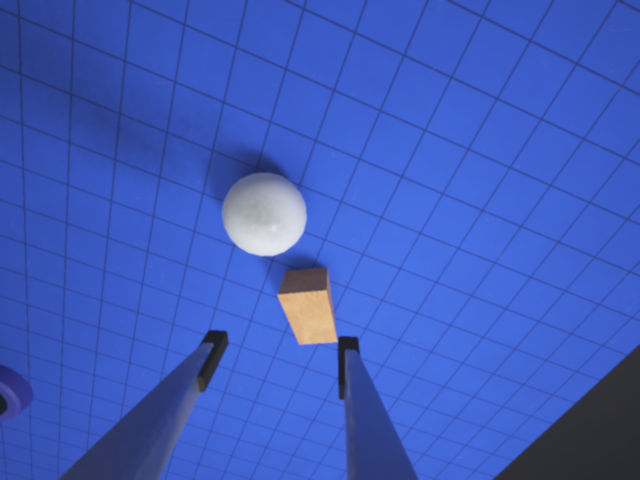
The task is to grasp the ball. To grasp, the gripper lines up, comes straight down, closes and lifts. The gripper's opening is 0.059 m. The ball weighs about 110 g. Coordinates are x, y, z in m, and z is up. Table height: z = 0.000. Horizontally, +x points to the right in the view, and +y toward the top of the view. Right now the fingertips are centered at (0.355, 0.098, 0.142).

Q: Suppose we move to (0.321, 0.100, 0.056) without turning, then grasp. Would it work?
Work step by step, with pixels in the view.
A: Open fingertips: (225, 262) and (296, 265)
Their height above the table: 0.056 m
Way in: clear.
Between the pads: nothing. They close 0.005 m to the side of it.
Answer: No

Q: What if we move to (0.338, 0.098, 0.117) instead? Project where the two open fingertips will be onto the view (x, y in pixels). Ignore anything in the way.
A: (217, 308) and (310, 312)

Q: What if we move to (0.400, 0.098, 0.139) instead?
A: (313, 335) and (422, 340)

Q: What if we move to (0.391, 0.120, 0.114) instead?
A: (300, 276) and (400, 280)

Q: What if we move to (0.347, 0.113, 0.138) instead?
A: (213, 309) and (323, 313)

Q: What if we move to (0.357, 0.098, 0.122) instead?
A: (244, 314) and (341, 318)

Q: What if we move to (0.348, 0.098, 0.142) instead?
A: (216, 337) and (325, 342)

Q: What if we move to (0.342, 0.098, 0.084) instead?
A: (240, 282) and (320, 285)

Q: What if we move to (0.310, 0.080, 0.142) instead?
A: (156, 360) and (258, 365)
